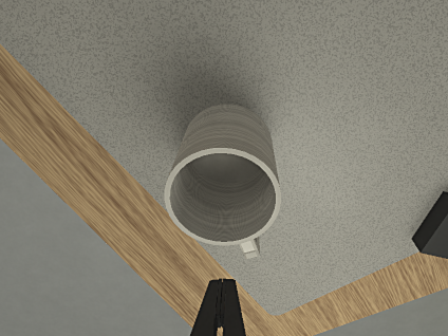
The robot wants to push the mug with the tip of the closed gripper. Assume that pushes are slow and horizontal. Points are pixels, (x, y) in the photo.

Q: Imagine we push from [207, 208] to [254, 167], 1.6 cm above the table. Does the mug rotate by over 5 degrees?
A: Yes
